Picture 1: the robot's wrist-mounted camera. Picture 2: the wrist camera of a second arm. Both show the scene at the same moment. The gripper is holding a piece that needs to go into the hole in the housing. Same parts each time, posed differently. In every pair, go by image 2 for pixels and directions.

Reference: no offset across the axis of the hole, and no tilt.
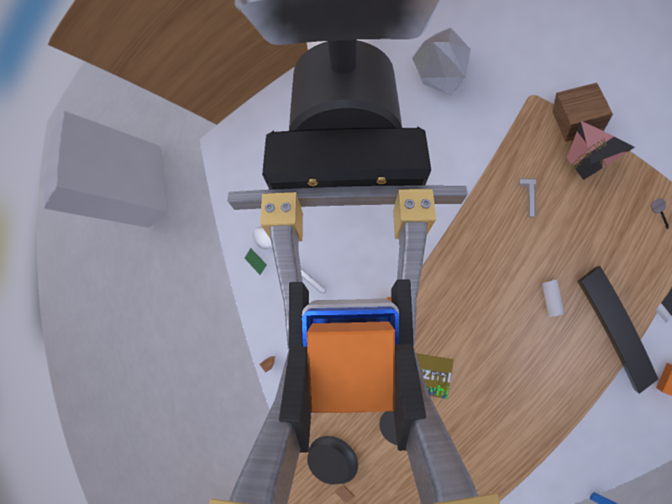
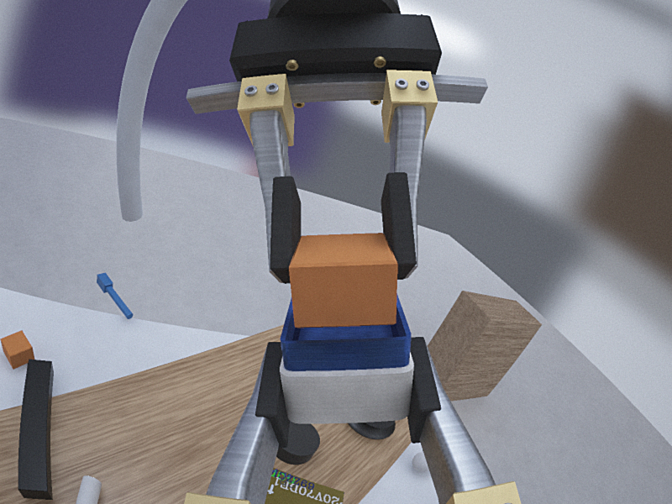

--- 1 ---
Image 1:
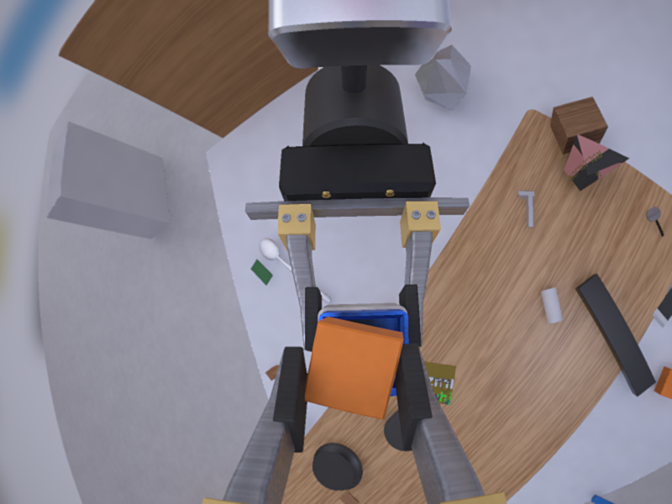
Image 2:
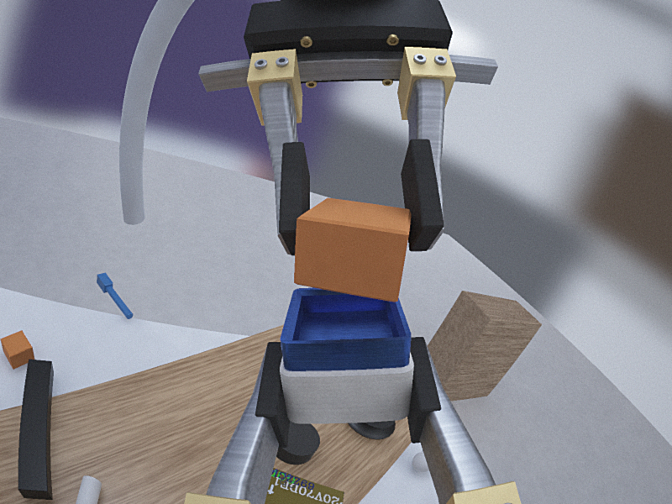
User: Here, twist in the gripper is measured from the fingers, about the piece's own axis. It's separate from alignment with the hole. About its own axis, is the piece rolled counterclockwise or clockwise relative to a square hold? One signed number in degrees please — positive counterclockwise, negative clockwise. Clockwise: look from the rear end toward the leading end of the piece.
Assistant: -13.1
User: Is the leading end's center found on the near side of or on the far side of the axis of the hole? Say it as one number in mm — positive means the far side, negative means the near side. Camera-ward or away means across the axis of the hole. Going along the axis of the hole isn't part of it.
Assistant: -1.1
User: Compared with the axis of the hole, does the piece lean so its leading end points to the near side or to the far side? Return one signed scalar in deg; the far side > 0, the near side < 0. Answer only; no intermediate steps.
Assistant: 1.2
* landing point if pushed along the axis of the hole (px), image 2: (355, 311)

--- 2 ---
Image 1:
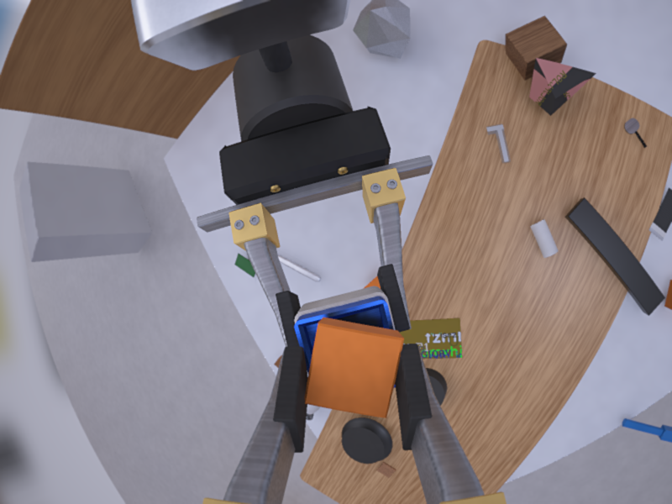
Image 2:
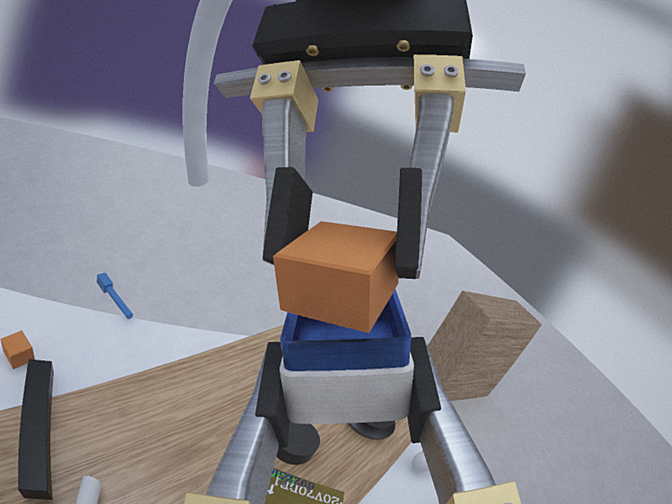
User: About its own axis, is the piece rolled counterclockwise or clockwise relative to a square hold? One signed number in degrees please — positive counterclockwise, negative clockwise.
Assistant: -11.9
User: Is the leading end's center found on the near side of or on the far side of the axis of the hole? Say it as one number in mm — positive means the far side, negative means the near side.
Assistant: 0.8
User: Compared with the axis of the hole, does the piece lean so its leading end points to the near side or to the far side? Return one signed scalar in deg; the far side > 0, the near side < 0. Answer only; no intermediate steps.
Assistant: 6.8
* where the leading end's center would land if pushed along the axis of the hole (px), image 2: (342, 309)

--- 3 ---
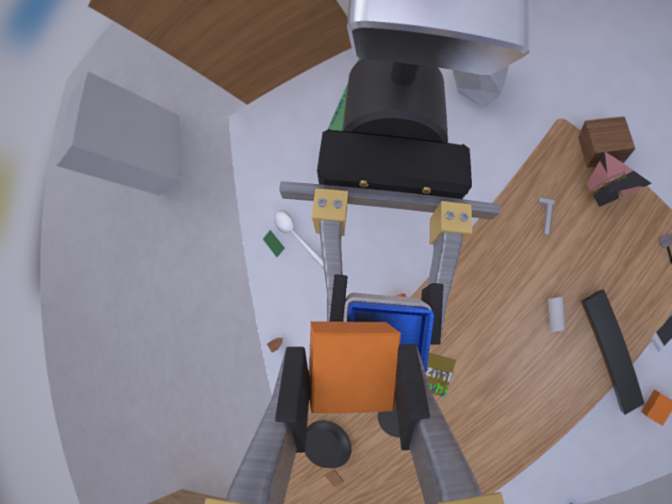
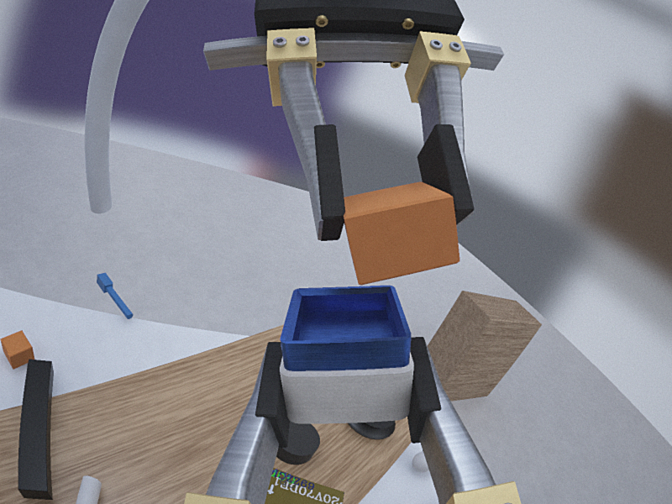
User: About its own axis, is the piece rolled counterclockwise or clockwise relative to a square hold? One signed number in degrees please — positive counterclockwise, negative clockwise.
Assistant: -4.3
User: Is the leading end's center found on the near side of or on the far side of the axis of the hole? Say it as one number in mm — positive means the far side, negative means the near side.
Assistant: 1.9
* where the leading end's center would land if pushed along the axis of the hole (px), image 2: (398, 307)

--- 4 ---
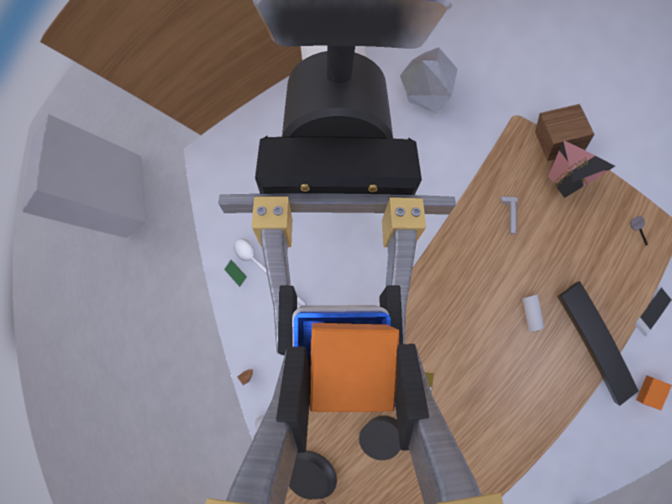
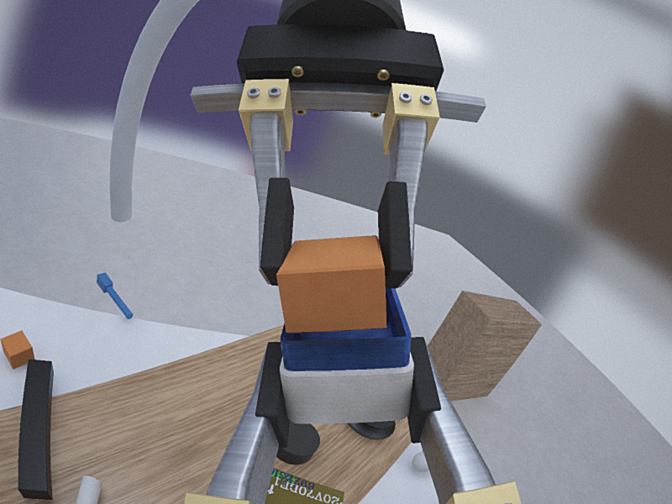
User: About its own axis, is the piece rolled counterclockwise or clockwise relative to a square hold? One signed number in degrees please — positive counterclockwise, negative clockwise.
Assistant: -3.6
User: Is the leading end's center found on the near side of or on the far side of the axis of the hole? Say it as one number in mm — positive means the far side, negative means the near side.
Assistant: -0.3
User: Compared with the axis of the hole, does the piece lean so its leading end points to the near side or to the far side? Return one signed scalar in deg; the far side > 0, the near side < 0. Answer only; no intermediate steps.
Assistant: 0.2
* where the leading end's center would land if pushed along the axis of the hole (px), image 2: (338, 311)

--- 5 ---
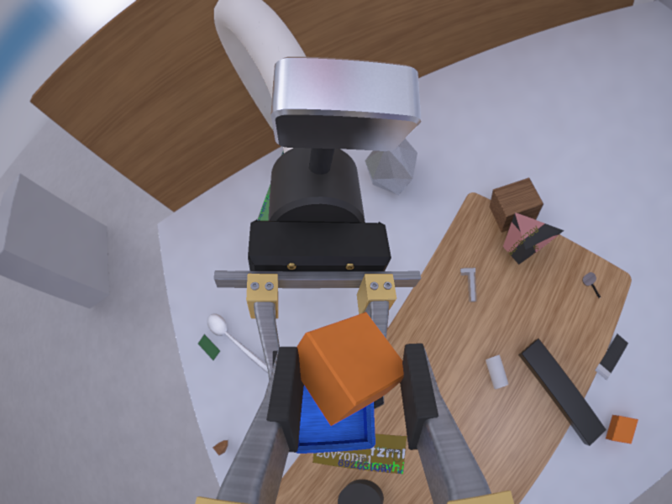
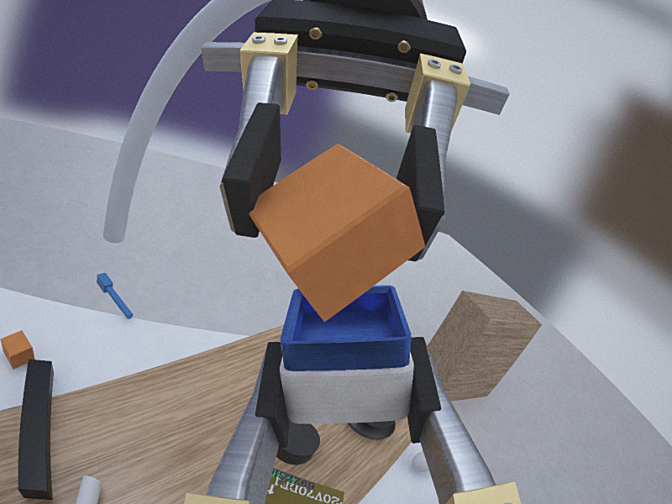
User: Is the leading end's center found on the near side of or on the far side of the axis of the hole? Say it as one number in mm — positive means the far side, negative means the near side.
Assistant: -16.8
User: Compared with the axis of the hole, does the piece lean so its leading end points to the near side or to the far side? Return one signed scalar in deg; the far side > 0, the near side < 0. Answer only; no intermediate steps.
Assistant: 29.3
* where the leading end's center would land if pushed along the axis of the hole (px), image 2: (348, 337)
